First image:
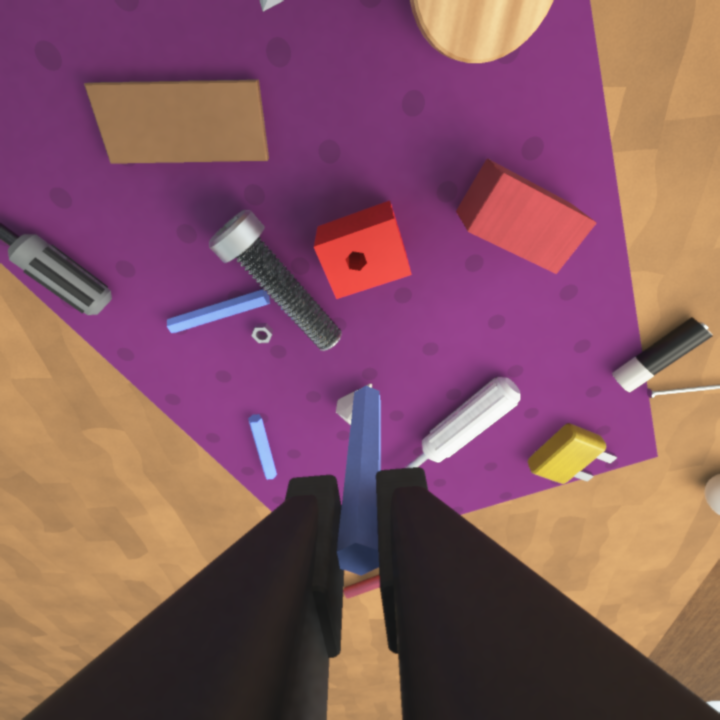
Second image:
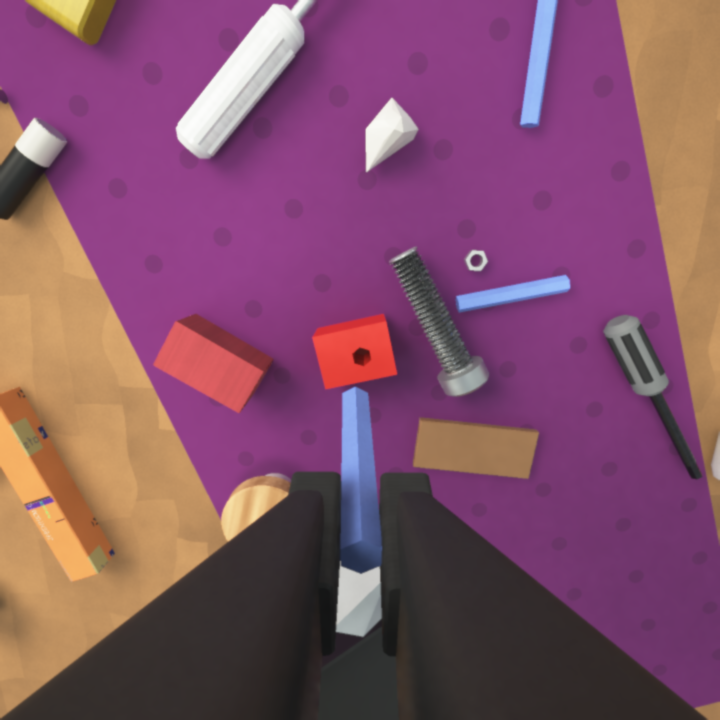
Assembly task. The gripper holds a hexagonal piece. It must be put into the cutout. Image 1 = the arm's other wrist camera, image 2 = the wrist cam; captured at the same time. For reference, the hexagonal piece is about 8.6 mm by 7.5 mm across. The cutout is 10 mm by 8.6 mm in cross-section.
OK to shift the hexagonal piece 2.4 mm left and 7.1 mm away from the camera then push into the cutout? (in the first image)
No. That move goes the wrong way. Swing the hexagonal piece's rear end 3 degrees right and 11 degrees away from the camera, pivoting on its tip. Roll it 13 degrees counterclockwise, as seen from its rear end. Move the hexagonal piece 2.4 mm left and 7.1 mm toward the camera. Then slide it straight in.
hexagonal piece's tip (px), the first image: (367, 398)
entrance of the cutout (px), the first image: (356, 261)
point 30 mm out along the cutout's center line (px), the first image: (356, 293)
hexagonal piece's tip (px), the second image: (355, 399)
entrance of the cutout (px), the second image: (361, 356)
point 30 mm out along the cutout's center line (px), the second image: (361, 374)
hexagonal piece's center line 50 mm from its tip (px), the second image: (360, 530)
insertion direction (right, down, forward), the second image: [0.01, -0.25, 0.97]
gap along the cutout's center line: 82.1 mm
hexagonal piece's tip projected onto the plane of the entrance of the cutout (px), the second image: (358, 342)
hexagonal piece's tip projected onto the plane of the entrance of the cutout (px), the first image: (362, 275)
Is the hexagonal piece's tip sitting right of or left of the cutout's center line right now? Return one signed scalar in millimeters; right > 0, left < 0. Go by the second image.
-1.8
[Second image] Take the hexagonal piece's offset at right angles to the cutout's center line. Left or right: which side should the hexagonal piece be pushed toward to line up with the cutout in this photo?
right
